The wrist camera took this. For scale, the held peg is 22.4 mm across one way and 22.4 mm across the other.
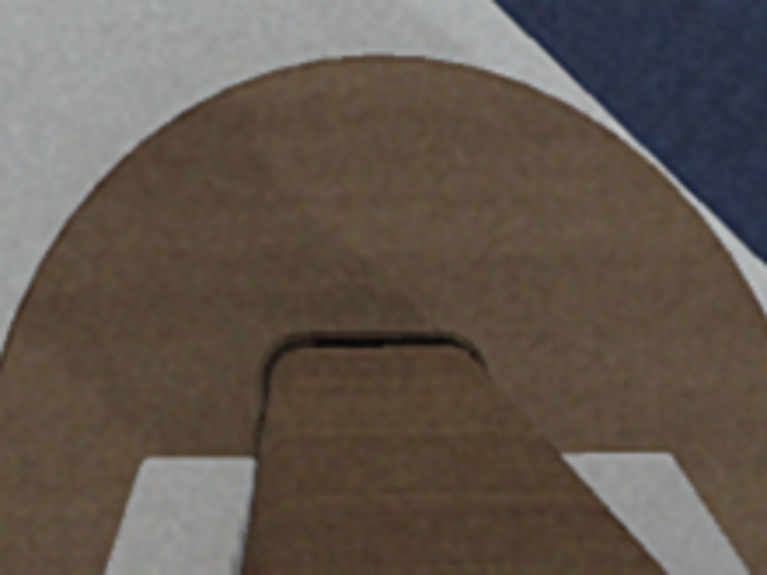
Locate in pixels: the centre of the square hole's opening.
(375, 460)
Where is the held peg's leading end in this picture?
(379, 465)
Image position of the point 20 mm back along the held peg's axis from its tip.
(392, 513)
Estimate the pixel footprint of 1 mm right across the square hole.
9.2
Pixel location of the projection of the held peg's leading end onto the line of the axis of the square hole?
(379, 475)
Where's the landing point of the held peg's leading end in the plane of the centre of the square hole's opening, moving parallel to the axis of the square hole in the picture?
(376, 451)
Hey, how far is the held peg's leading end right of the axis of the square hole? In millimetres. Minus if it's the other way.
0.1
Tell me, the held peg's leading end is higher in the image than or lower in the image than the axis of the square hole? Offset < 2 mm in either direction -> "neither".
neither
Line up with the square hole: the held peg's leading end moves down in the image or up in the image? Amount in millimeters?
0.9 mm down
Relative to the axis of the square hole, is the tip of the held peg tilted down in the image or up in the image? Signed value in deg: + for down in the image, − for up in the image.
0
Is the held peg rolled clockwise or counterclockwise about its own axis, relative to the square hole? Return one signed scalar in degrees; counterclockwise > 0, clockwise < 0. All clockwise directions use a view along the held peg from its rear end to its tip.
0
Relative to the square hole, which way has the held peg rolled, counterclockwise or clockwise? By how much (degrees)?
0°
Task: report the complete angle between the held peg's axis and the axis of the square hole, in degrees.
0
